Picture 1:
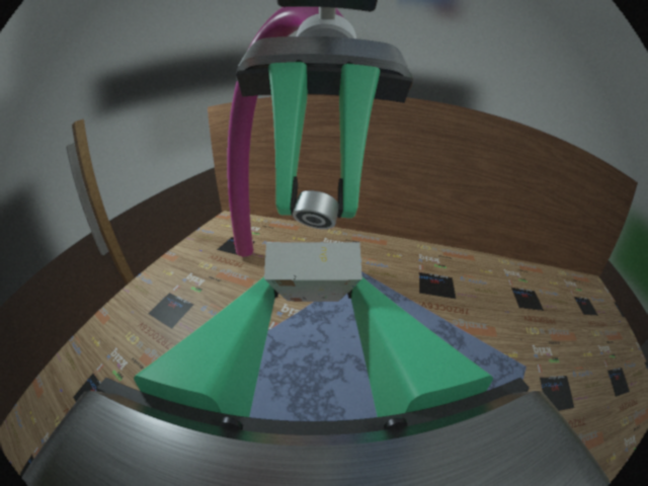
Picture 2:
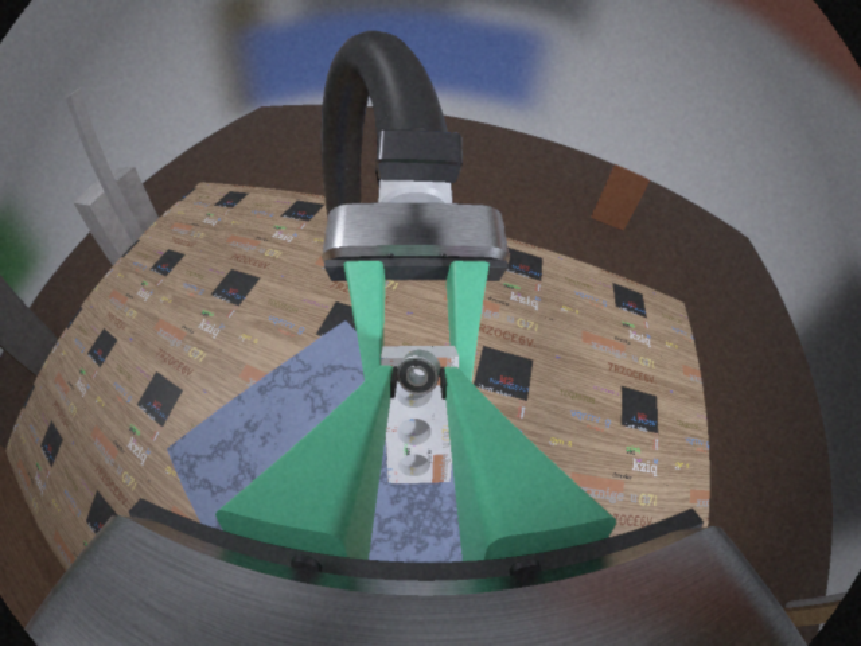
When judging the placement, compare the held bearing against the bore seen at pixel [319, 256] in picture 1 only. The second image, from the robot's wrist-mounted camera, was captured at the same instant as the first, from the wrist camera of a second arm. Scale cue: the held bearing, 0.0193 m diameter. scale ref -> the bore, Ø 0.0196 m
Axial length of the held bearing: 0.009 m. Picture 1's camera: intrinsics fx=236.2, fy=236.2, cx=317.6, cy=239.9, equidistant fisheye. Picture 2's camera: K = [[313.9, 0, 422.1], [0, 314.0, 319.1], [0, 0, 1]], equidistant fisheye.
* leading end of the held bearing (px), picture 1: (313, 219)
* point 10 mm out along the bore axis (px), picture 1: (319, 237)
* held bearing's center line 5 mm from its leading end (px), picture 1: (316, 210)
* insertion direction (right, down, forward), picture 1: [0.00, 0.94, -0.35]
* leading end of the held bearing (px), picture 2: (420, 368)
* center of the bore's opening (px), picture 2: (414, 392)
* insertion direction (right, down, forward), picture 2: [-0.05, -0.28, 0.96]
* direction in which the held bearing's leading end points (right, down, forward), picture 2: [0.18, -0.25, 0.95]
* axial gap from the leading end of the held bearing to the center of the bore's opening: 10.8 mm
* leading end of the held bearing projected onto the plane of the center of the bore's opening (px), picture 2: (419, 359)
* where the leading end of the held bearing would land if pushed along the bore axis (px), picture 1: (313, 242)

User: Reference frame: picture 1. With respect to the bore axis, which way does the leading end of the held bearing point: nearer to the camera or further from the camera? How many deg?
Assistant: further, 1°

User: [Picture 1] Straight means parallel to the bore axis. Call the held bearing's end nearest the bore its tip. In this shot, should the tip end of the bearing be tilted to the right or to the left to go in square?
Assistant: It should be tilted to the right.

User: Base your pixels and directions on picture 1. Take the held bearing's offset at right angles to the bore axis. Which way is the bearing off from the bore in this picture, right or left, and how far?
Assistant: Left, 2.6 mm

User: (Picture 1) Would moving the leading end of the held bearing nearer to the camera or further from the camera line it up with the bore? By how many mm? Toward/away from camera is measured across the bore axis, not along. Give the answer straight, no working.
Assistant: further, 19.2 mm

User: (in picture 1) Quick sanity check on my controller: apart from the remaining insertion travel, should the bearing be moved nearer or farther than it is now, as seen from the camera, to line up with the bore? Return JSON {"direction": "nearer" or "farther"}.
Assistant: {"direction": "farther"}

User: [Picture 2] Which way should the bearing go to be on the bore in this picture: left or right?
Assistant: left

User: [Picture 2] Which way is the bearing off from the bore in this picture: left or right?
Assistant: right
